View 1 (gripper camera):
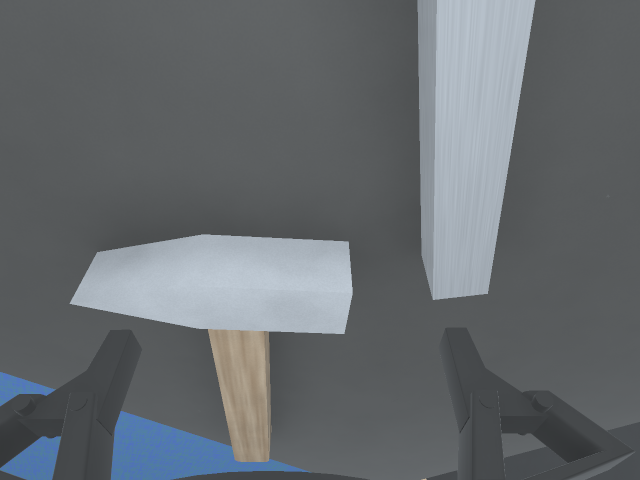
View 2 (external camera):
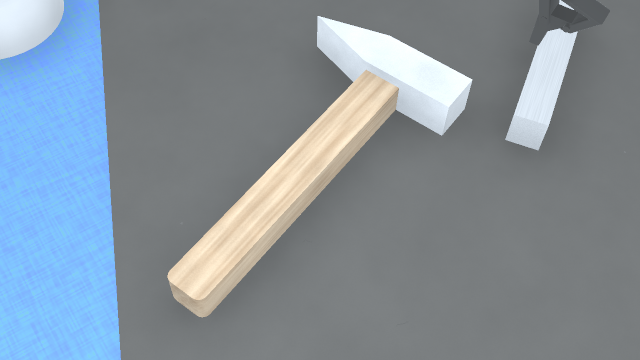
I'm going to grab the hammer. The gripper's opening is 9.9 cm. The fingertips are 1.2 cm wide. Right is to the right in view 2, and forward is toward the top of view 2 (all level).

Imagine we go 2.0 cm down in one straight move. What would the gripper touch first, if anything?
Nothing
